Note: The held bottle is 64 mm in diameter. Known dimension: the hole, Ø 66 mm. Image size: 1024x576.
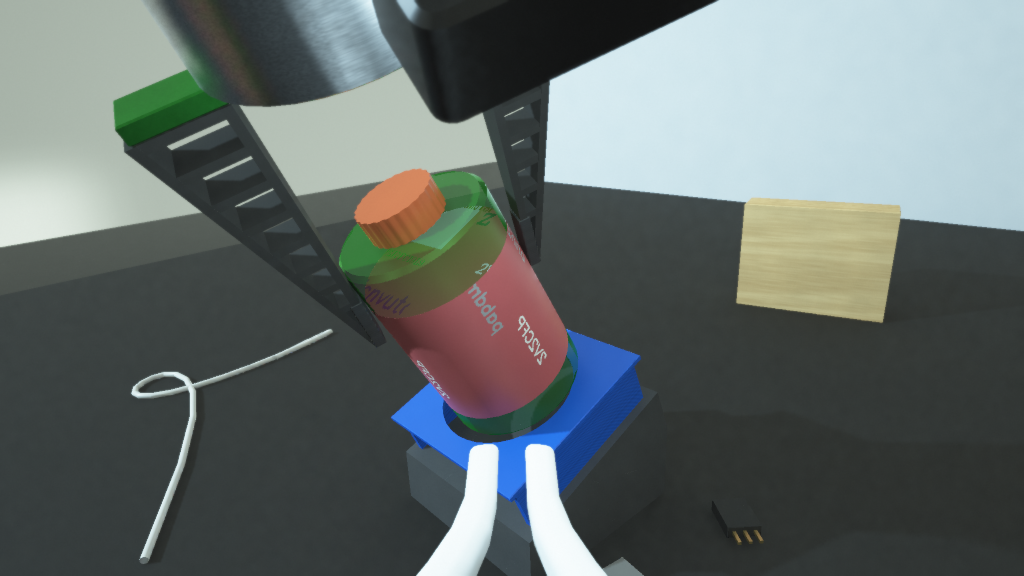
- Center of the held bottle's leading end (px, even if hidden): (516, 378)
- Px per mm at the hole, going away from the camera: 1.4

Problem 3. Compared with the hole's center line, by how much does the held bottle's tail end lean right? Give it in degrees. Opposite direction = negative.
-7

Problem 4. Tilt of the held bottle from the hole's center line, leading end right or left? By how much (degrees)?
7° right
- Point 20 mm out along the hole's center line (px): (492, 357)
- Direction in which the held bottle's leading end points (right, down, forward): [0.42, 0.69, 0.59]
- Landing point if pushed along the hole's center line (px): (518, 385)
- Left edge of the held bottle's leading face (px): (461, 410)
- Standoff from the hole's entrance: 0.44 cm

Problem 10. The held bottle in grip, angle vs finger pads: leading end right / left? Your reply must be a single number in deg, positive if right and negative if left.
8

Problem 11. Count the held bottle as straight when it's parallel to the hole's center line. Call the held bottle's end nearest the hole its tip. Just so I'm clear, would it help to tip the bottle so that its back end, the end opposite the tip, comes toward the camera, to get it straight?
No

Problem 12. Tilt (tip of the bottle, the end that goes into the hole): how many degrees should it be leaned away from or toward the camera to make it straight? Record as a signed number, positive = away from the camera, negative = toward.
-3°
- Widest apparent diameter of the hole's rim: 138 px
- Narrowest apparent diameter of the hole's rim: 91 px

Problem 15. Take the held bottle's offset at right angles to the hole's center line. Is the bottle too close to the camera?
Yes.

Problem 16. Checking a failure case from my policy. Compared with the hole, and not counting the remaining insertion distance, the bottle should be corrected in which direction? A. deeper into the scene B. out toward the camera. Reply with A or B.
A
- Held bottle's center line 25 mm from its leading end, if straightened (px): (498, 339)
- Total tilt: 8°
